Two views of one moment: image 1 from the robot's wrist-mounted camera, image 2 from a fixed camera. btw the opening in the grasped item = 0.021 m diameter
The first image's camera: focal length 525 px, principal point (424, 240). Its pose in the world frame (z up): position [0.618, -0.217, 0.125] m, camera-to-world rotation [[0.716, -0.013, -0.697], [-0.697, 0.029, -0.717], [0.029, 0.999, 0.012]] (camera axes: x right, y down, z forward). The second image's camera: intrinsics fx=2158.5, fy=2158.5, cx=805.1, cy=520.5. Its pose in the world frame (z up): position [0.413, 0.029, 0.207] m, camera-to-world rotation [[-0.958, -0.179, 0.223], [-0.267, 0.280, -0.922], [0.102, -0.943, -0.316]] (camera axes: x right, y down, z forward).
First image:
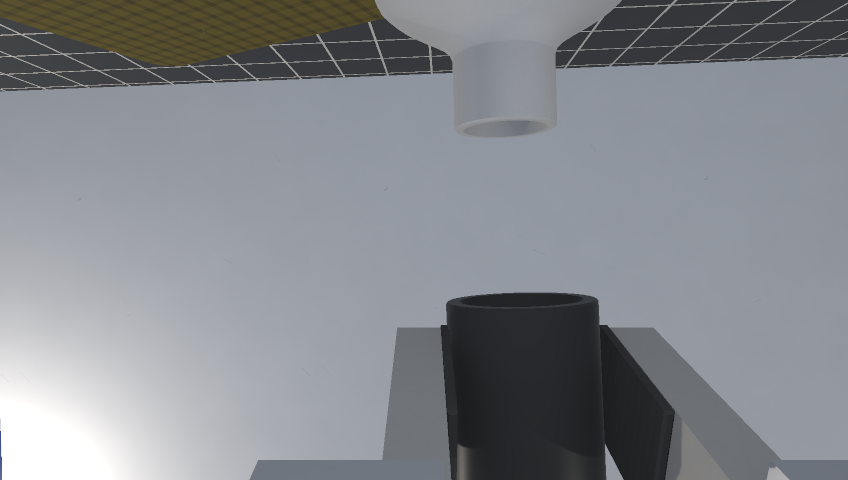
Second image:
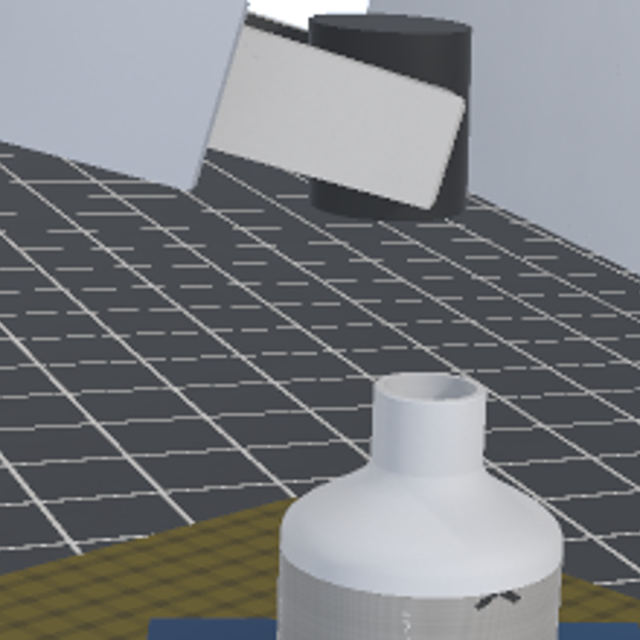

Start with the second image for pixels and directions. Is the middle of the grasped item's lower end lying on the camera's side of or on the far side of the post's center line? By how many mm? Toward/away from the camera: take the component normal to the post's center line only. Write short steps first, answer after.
The second image: leading end at (388, 206), post at (430, 386)
The first image: leading end at (520, 299), post at (505, 129)
Let g be the gap along the axis, d the offset away from the second image's camera, and s the offset to the right in the second image
s ≈ -8.3 mm
In the second image it looks 29.1 mm out along the axis: 0.96 g + 0.27 d = 29.1
In the first image it looks 1.8 mm across the axis (right is positive): 0.87 d - 0.5 s = 1.8
Solving: g = 31.1 mm, d = -2.7 mm
Answer: 2.7 mm to the camera's side
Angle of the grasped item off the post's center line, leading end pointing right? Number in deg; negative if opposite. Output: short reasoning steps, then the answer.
Leading end at (388, 206)
20 mm back along its center line: (390, 83)
If it were straight, that would be at (393, 83)
The difference has a component of 3.1 px left
At about 6.34 px/mm, that's 3.1 / 6.34 = 0.5 mm
Its tail end leans asin(0.5 / 20) = 1° that way, so its leading end points right
Answer: 1
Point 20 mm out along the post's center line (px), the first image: (508, 235)
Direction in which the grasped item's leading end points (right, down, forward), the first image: [-0.04, -1.00, 0.01]
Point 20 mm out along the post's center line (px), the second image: (436, 271)
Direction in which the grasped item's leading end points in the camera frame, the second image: [-0.08, 0.94, 0.32]
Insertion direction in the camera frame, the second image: [-0.10, 0.94, 0.32]
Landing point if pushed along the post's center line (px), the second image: (380, 388)
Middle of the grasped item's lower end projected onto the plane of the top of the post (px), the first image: (515, 119)
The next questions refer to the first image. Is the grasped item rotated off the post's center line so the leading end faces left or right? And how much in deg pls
1° left
